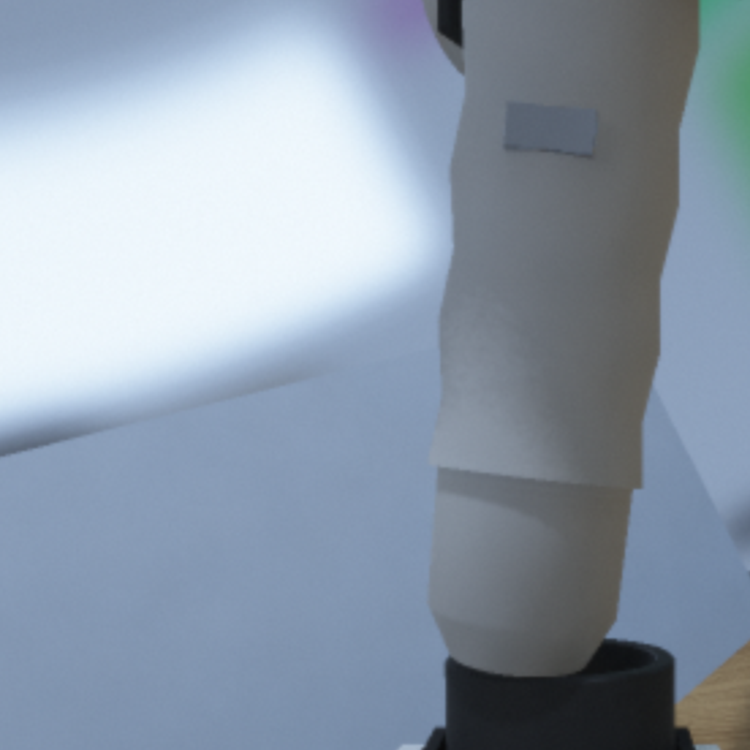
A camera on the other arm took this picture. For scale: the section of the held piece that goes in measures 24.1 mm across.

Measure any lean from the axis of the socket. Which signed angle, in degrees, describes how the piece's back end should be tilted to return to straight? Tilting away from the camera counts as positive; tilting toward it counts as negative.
+5.1°

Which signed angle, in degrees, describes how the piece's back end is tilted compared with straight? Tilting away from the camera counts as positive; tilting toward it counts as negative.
-5.1°

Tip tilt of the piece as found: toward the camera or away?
As found, the tip is tilted 5.1° away from the camera.

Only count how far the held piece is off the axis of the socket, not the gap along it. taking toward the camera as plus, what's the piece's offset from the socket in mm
+7.3 mm

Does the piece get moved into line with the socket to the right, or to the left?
right

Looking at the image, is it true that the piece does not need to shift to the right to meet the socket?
No

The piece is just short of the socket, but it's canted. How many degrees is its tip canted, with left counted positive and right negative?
+6.3°
